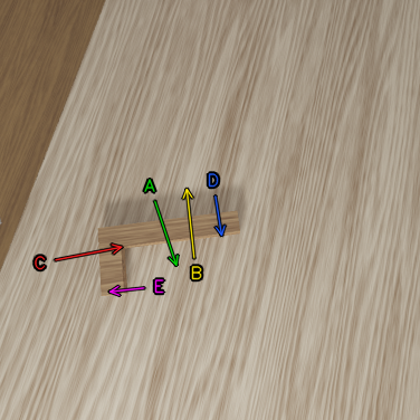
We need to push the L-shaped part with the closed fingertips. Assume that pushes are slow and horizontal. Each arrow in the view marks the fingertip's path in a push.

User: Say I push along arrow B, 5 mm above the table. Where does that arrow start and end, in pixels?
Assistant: From (194, 258) to (186, 189)

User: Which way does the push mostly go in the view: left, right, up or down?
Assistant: up

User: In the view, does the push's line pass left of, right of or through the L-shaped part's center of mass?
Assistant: Right of it

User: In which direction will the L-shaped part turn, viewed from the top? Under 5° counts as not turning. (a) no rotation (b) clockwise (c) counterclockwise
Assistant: c
